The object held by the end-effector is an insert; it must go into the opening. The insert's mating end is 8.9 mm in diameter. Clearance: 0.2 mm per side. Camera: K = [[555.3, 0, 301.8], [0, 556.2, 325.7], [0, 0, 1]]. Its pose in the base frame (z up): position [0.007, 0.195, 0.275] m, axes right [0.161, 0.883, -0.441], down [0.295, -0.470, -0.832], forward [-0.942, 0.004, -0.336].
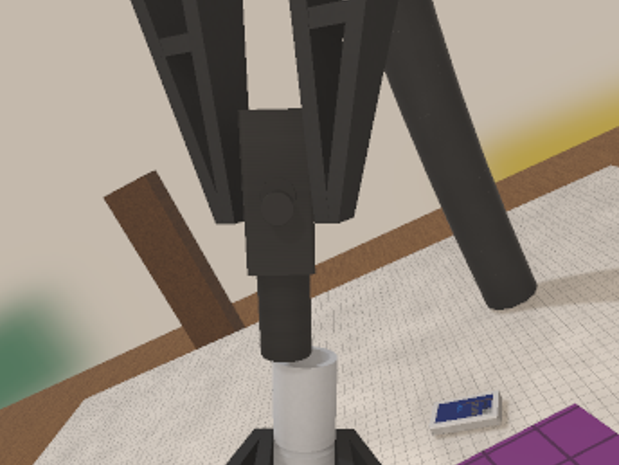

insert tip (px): [286, 353]
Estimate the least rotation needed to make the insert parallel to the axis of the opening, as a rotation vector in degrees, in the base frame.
[-2, 0, 0]
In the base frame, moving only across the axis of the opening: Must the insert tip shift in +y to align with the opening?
yes
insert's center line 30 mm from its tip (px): [279, 174]
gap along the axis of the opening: 2.7 mm
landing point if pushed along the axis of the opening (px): [286, 368]
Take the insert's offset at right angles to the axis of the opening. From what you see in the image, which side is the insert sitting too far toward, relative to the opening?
The left
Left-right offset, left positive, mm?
3.3 mm
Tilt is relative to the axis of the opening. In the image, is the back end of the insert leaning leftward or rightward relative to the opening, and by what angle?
Leftward, 2°
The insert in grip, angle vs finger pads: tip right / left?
left
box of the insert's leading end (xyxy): [262, 345, 310, 362]
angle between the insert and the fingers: 3 deg
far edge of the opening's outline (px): [304, 348]
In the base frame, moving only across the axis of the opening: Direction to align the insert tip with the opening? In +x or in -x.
-x
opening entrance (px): [305, 356]
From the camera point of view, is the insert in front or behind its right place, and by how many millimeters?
In front, 6.2 mm
